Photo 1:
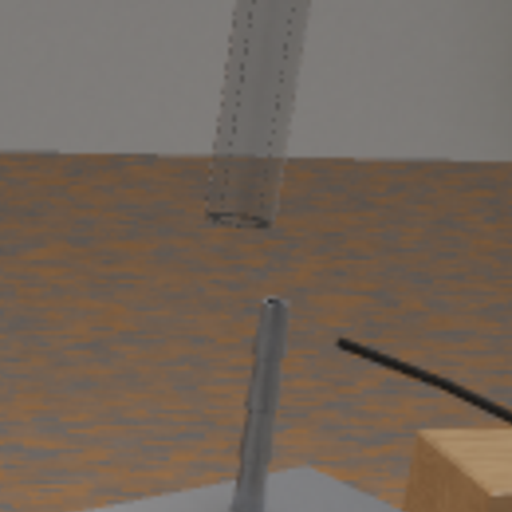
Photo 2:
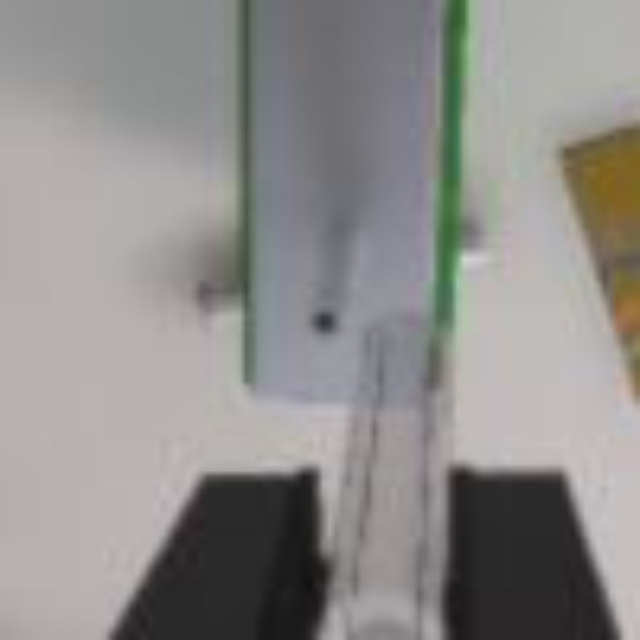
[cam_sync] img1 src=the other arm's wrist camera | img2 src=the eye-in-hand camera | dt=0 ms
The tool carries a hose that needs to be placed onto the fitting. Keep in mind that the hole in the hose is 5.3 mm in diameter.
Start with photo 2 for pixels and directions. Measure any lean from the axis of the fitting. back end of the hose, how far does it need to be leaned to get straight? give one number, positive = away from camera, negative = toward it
-3°

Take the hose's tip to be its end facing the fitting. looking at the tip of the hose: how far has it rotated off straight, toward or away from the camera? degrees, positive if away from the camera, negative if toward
-3°
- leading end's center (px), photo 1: [238, 221]
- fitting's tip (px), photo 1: [276, 302]
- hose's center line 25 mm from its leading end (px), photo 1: [270, 21]
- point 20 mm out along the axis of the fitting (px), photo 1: [297, 147]
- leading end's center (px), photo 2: [408, 351]
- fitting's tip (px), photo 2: [325, 322]
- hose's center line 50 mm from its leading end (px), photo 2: [384, 629]
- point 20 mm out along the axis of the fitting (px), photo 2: [307, 394]
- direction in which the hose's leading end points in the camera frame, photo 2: [-0.03, -0.41, 0.91]
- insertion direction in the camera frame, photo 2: [-0.02, -0.37, 0.93]
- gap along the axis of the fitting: 8.5 mm
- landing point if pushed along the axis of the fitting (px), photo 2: [410, 322]
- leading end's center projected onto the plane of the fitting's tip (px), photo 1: [231, 284]

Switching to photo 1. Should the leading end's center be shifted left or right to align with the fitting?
right

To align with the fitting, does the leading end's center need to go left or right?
right
